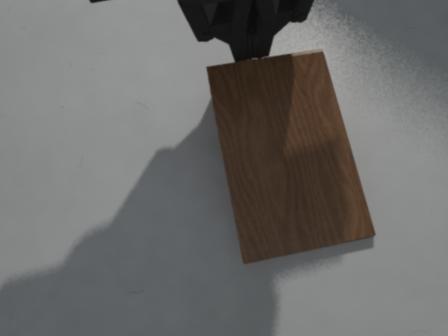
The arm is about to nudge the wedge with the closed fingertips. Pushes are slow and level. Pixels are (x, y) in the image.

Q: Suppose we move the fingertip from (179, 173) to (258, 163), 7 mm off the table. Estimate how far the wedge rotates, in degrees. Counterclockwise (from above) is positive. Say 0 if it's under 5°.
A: 11
